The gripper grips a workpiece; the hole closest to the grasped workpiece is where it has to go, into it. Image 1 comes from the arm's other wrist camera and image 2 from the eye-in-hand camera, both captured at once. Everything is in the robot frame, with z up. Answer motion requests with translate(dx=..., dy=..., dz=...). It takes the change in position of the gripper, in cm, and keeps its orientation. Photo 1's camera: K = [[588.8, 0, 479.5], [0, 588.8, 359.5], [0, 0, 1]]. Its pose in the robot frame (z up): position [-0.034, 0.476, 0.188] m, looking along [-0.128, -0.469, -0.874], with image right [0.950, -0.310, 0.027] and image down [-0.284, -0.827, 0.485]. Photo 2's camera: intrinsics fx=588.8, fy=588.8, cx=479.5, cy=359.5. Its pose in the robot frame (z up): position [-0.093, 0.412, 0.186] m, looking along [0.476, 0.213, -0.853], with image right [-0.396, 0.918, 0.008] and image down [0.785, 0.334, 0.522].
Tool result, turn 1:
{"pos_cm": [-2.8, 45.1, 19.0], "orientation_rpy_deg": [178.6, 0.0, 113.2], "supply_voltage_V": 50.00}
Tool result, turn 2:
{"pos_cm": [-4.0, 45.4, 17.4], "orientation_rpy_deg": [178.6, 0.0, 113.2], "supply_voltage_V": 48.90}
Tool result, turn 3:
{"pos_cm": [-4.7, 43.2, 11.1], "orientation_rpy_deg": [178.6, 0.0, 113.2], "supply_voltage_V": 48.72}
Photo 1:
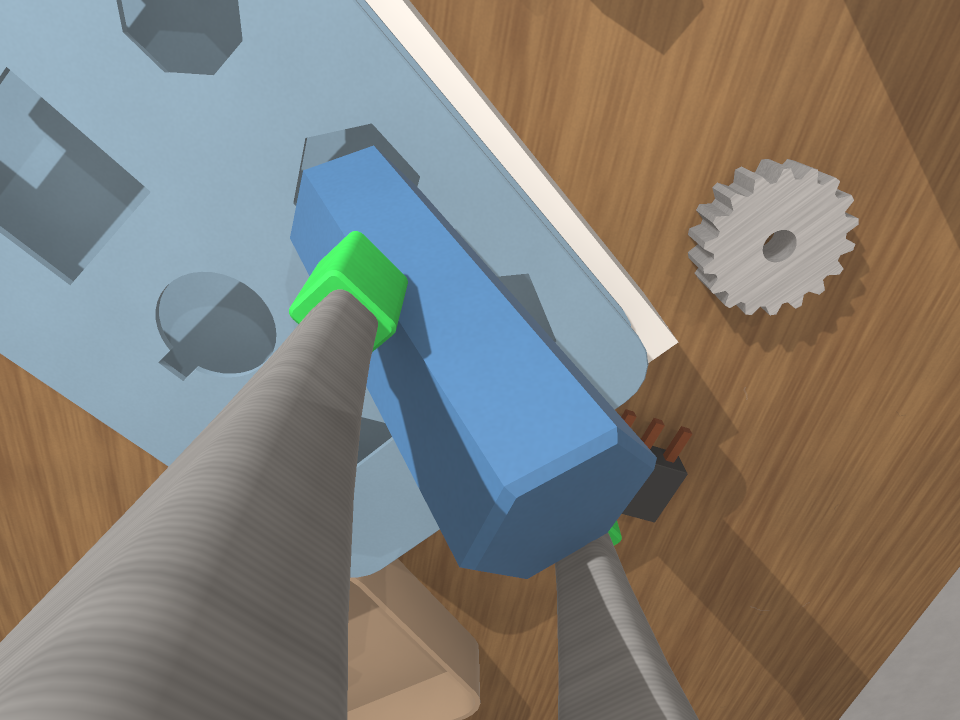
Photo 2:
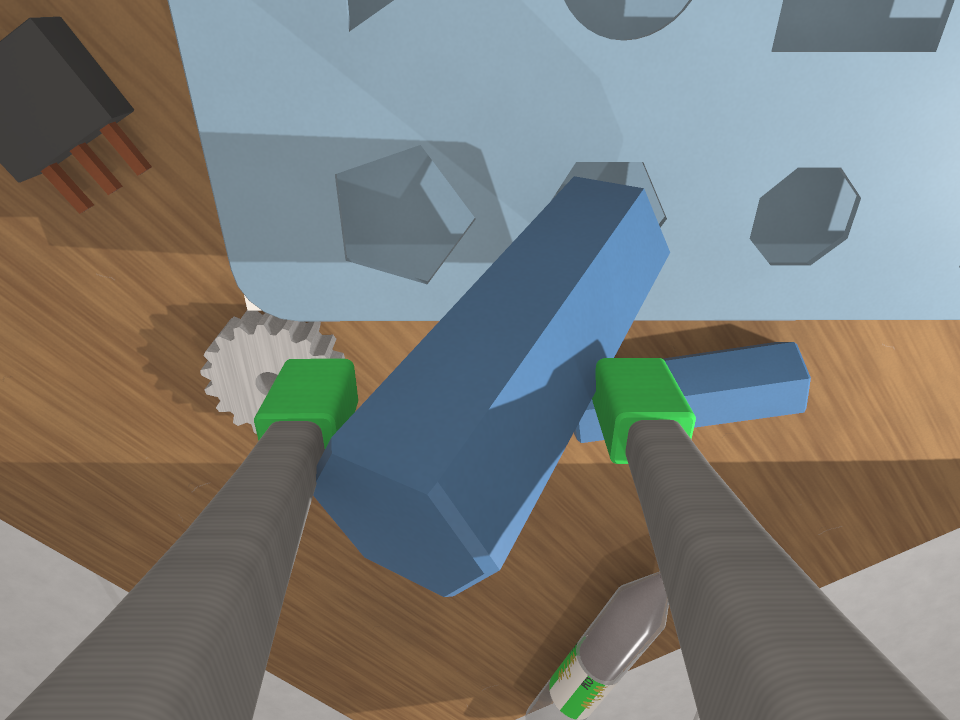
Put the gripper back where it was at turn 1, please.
translate(dx=1.9, dy=1.9, dz=7.9)

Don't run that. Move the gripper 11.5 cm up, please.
translate(dx=0.0, dy=0.0, dz=11.5)

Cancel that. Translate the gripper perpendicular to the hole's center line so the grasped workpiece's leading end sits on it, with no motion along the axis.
translate(dx=-0.1, dy=0.2, dz=0.0)
